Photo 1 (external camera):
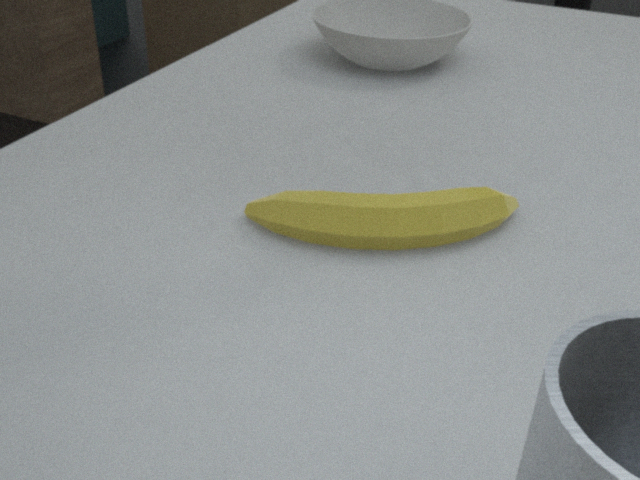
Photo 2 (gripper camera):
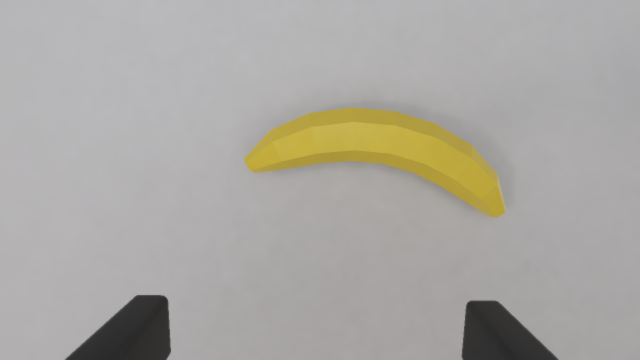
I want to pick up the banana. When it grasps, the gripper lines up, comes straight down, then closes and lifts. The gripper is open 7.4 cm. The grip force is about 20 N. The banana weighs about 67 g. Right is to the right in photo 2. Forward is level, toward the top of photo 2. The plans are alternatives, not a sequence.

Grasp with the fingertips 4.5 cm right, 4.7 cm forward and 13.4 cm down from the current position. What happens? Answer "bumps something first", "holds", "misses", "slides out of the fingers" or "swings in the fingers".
bumps something first

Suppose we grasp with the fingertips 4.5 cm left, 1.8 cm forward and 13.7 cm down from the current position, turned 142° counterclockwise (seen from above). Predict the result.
It slips out as the fingers close.

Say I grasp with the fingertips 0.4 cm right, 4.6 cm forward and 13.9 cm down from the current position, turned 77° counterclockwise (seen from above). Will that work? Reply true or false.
true
